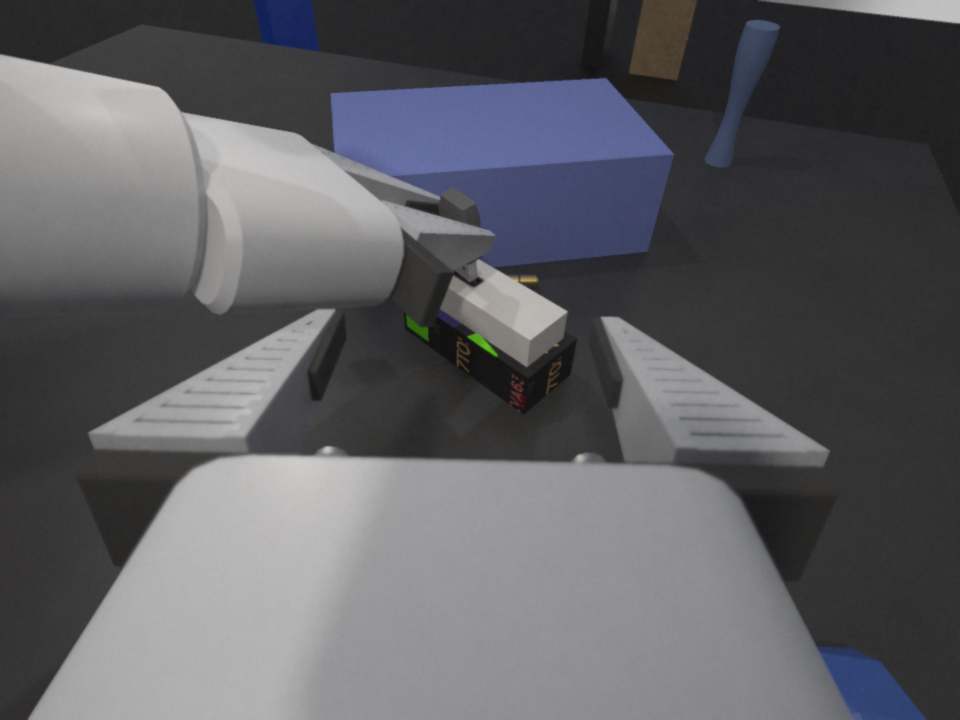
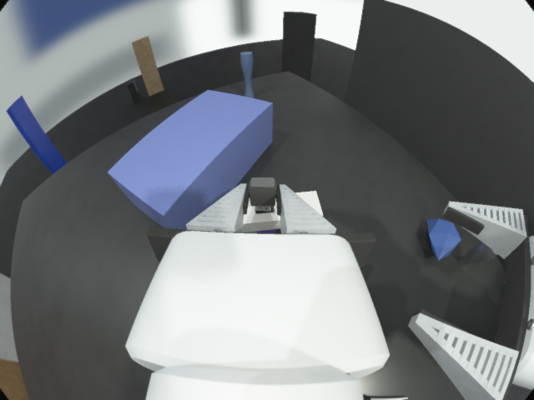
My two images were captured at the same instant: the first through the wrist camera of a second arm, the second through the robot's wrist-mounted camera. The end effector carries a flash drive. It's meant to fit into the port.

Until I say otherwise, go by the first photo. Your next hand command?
Tilt the flash drive's rear end 4° to the right and 5° further from the camera, pivoting on its tip. Turn it 7° anticlockwise, as seen from its rear end. Shift the flash drive 0.9 mm to the right. Then slide it straight in.
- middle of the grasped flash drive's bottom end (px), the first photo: (465, 273)
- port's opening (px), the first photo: (467, 276)
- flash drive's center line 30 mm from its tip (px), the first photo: (459, 215)
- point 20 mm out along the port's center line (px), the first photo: (467, 237)
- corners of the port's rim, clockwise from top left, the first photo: (452, 273), (460, 267), (482, 280), (473, 286)
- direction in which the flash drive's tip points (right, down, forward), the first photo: [0.05, 0.63, 0.77]
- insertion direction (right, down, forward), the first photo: [-0.02, 0.70, 0.72]
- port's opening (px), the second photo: (264, 209)
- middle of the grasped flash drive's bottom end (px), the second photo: (263, 208)
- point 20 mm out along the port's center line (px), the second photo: (263, 194)
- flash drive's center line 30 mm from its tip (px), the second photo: (262, 188)
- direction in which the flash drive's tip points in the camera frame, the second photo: [-0.01, 0.46, 0.89]
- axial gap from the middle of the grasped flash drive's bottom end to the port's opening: 1.7 mm
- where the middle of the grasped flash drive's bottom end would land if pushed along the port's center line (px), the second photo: (263, 209)
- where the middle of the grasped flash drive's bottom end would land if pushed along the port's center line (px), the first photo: (465, 276)
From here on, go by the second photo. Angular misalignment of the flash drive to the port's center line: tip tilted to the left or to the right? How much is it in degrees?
left, 1°
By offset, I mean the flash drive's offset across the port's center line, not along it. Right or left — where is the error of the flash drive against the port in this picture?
Left
